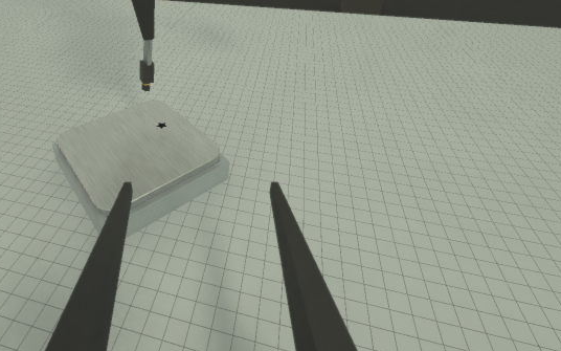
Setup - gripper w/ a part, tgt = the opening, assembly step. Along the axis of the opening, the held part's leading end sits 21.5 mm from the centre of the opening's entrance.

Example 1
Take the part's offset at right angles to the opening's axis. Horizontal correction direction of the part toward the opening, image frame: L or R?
R
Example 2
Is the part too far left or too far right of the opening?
left
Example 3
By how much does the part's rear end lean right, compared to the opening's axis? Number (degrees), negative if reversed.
+7
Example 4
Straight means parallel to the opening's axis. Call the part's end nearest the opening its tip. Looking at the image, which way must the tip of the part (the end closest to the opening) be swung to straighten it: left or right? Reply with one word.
right
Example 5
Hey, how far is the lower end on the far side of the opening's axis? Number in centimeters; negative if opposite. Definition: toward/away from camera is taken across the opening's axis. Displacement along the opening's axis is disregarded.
+1.19
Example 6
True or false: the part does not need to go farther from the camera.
True
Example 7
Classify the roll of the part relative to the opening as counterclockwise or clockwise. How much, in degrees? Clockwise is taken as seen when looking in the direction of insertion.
Can't tell exactly from this view: probably between 45° clockwise and 6° counterclockwise. I'd look again from closer, or from another side.
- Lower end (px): (146, 89)
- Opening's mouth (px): (161, 125)
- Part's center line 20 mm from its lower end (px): (147, 62)
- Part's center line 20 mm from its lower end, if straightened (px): (143, 62)
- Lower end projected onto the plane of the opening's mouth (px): (148, 116)
